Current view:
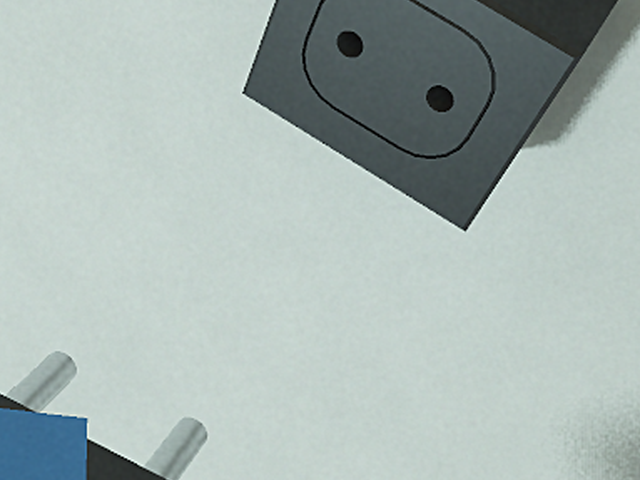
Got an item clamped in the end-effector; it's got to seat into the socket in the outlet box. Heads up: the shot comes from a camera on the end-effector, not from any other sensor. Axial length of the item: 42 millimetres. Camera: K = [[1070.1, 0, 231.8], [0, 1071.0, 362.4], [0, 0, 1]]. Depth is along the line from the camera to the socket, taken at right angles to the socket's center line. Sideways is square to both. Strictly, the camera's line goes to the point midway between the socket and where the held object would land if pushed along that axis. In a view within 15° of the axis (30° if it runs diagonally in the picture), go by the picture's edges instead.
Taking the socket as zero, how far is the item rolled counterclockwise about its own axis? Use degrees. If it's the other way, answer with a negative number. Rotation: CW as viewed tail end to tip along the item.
6.2
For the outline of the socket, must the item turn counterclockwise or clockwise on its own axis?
Clockwise
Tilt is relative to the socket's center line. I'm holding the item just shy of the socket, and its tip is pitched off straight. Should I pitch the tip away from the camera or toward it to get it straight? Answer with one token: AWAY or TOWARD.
TOWARD
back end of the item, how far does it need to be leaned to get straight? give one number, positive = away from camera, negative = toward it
+16.9°
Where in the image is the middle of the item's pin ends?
x=127, y=397
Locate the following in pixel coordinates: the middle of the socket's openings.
x=394, y=71
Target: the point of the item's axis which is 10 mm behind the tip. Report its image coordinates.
x=91, y=437
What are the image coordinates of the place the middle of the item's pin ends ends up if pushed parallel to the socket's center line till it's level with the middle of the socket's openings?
x=400, y=74
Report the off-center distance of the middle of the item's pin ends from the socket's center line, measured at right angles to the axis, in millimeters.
1.1
